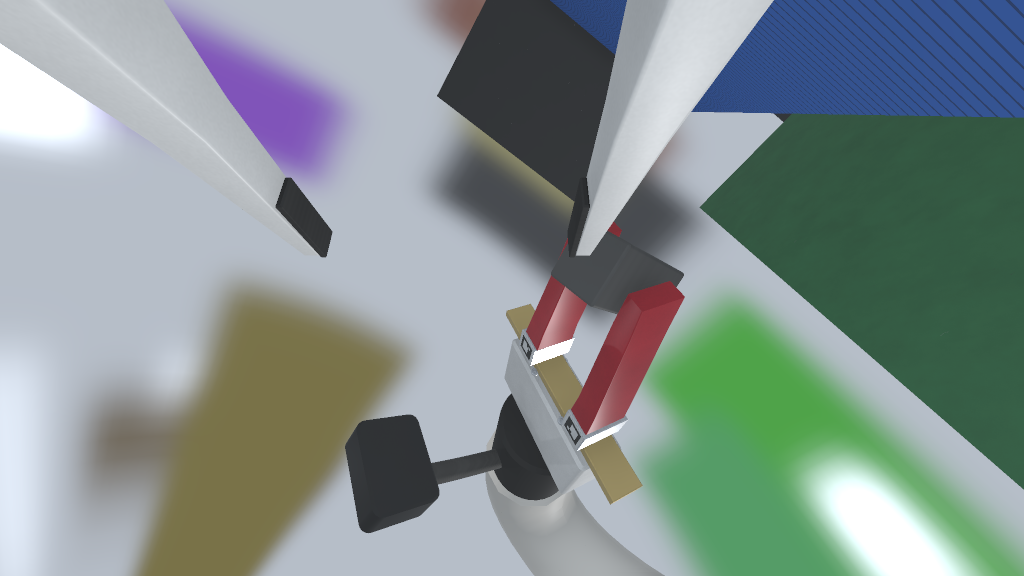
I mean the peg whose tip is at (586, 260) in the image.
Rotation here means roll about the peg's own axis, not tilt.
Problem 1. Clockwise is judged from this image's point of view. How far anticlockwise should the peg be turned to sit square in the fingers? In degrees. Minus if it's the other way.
-15
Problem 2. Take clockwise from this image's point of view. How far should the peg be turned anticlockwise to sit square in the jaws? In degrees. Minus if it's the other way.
-15
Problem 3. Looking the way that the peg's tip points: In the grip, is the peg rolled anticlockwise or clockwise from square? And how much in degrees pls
Clockwise, 15 degrees
